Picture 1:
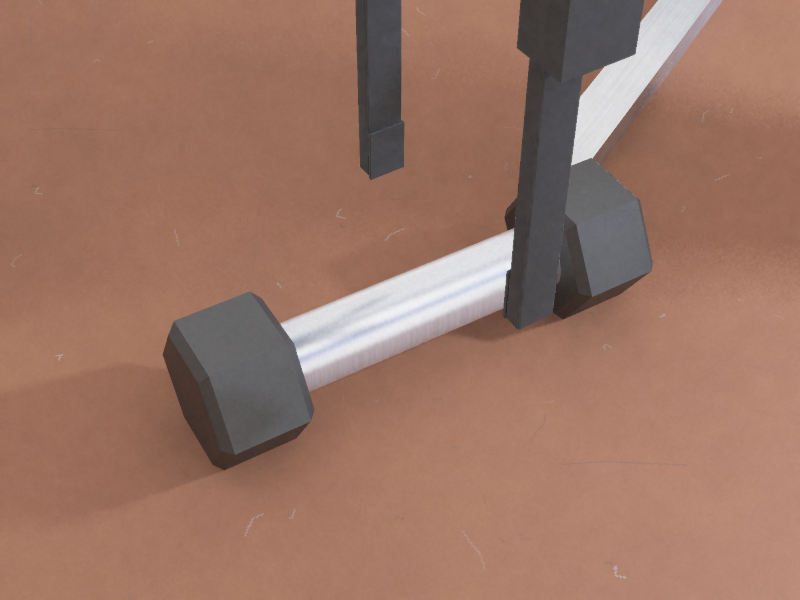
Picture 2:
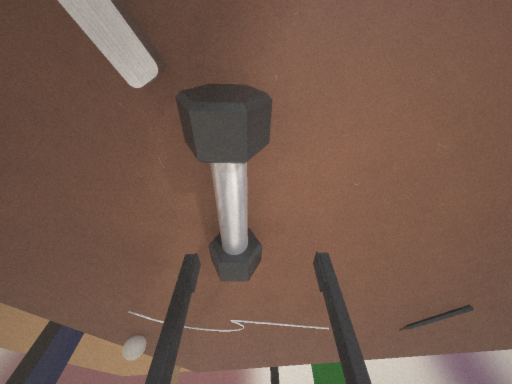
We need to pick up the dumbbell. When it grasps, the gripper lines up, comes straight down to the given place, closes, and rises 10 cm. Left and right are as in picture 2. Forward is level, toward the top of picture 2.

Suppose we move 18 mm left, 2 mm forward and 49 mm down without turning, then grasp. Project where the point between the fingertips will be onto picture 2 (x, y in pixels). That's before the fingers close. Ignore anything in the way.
(234, 201)

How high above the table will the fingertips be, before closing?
20 mm

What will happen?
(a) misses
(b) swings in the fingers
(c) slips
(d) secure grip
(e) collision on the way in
d

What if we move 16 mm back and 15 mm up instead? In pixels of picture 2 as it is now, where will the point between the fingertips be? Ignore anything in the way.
(256, 294)

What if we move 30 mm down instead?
(256, 221)

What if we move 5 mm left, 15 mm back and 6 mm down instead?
(249, 262)

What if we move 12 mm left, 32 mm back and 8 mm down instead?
(241, 272)

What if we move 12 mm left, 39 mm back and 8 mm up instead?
(239, 298)

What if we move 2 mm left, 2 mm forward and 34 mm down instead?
(254, 215)
